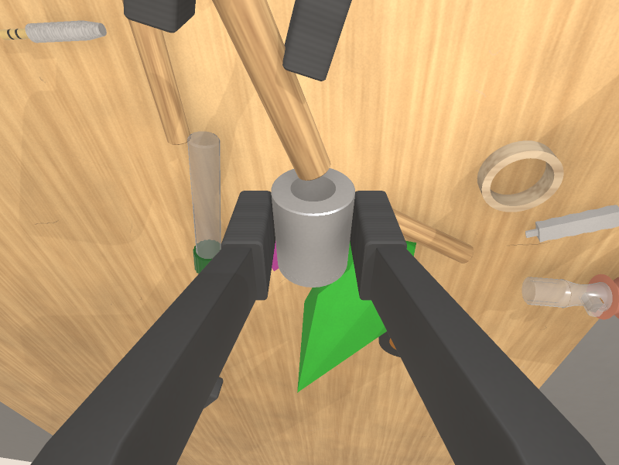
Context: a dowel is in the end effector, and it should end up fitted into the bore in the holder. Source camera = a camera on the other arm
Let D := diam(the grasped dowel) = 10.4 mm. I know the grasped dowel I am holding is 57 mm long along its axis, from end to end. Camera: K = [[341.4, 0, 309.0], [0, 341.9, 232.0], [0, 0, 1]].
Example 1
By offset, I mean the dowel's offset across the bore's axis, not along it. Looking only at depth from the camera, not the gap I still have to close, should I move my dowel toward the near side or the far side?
Toward the near side.
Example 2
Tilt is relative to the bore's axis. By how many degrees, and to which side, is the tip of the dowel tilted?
21.0° to the right
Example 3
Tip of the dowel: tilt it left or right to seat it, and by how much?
Left by 21.0°
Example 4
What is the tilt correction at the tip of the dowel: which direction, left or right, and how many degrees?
Left, 21.0°
